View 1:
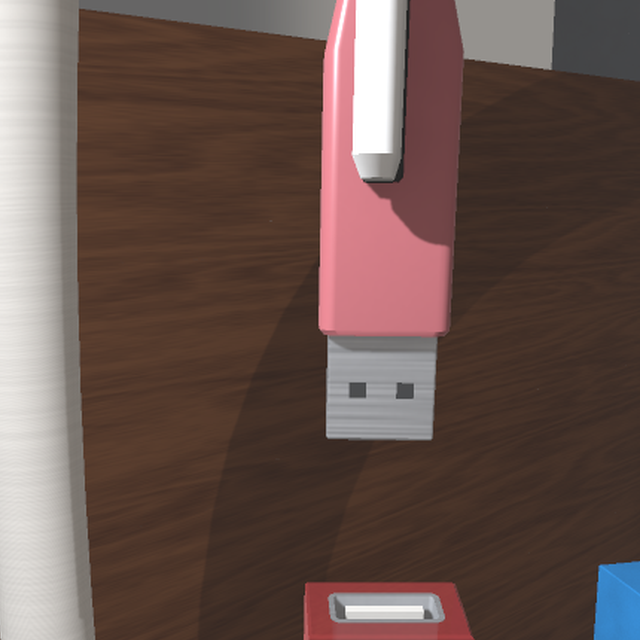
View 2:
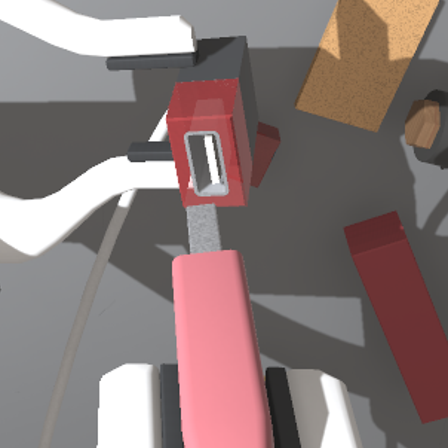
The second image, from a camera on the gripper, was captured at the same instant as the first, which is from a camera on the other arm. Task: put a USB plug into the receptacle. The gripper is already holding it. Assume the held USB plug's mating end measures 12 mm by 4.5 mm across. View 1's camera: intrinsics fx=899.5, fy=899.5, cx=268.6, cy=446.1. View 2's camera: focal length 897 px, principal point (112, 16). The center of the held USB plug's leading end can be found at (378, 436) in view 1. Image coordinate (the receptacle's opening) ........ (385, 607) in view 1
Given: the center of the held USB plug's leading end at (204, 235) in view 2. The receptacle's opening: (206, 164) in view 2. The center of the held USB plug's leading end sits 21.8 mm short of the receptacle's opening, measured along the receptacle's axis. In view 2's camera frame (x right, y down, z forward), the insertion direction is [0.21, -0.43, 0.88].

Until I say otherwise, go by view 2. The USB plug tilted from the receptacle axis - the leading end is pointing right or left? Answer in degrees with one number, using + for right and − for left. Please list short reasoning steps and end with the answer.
Leading end at (204, 235)
30 mm back along its center line: (222, 388)
If it were straight, that would be at (176, 389)
The difference has a component of 45.7 px right
At about 8.08 px/mm, that's 45.7 / 8.08 = 5.7 mm
Its back end leans asin(5.7 / 30) = 11° that way, so its leading end points left
Final answer: -11
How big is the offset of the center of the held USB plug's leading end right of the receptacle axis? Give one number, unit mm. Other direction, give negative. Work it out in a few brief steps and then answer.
Leading end at (204, 235), receptacle at (206, 164)
Gap along the axis ≈ 21.8 mm
Pushed straight in, it lands at (219, 155)
Its miss has a component of 11.4 px right
Scale that way ≈ 5.68 px/mm
Offset = 11.4 / 5.68 = 2.0 mm
Final answer: 2.0
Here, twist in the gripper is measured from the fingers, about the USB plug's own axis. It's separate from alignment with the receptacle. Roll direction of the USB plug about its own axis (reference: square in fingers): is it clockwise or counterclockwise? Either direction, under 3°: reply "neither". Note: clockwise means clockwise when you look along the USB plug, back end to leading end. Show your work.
Across its leading end, its midline runs from (190, 237) to (219, 233)
Square in the fingers, that would run from (190, 234) to (219, 235)
So it's rolled about 10° counterclockwise
Final answer: counterclockwise
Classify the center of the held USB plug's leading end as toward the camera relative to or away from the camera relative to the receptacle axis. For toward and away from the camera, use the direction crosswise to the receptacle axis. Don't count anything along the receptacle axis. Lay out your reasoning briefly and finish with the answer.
View 2: leading end at (204, 235), receptacle at (206, 164)
View 1: leading end at (378, 436), receptacle at (385, 607)
Let g be the gap along the axis, d the offset away from view 2's camera, and s the offset to the right in view 2
s ≈ 2.0 mm
In view 2 it looks 10.7 mm out along the axis: 0.59 g + 0.81 d - 0.01 s = 10.7
In view 1 it looks 19.4 mm out along the axis: 0.83 g - 0.09 d + 0.55 s = 19.4
Solving: g = 21.8 mm, d = -2.6 mm
Final answer: toward
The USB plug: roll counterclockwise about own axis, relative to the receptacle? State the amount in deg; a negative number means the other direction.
-2
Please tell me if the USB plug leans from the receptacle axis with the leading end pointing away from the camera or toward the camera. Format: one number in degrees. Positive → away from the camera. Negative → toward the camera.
3
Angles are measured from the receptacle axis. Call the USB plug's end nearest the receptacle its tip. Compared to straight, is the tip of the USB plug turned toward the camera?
No
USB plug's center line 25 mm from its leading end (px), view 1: (385, 212)
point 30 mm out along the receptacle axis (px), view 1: (400, 376)
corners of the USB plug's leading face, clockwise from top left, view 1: (325, 431), (427, 432), (432, 441), (326, 439)
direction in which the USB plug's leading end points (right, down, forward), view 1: [-0.01, 0.97, 0.22]
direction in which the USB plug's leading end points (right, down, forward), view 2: [0.02, -0.42, 0.91]
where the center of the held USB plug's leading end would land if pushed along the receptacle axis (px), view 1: (369, 595)
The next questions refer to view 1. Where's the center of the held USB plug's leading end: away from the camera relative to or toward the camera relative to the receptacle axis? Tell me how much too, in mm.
away, 2.4 mm
